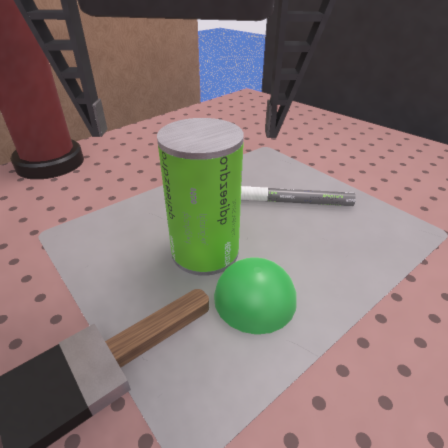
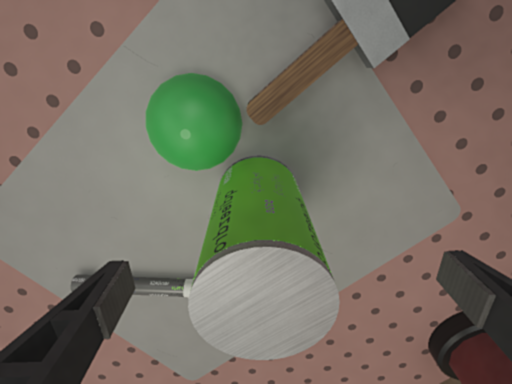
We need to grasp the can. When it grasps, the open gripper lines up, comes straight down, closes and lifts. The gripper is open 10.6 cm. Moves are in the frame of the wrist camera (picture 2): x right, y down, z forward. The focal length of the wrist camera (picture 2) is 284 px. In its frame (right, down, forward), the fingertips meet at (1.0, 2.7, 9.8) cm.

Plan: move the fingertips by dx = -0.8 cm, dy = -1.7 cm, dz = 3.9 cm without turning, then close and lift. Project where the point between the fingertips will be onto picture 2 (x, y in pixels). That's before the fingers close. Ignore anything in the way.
(260, 213)

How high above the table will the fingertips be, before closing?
9.3 cm

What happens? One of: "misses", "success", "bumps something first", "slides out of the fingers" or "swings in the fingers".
slides out of the fingers

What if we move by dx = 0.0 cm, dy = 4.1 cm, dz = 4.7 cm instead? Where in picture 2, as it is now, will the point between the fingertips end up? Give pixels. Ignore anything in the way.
(276, 324)

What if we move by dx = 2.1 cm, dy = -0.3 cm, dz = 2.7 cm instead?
(328, 244)

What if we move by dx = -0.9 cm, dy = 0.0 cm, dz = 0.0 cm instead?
(260, 269)

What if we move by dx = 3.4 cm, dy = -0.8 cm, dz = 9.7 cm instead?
(321, 219)
